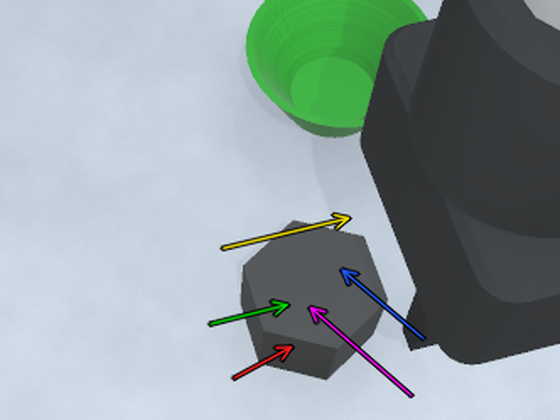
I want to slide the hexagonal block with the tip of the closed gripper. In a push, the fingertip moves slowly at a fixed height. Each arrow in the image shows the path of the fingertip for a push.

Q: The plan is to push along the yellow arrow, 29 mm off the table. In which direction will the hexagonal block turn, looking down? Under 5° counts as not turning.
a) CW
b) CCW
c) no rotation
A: a
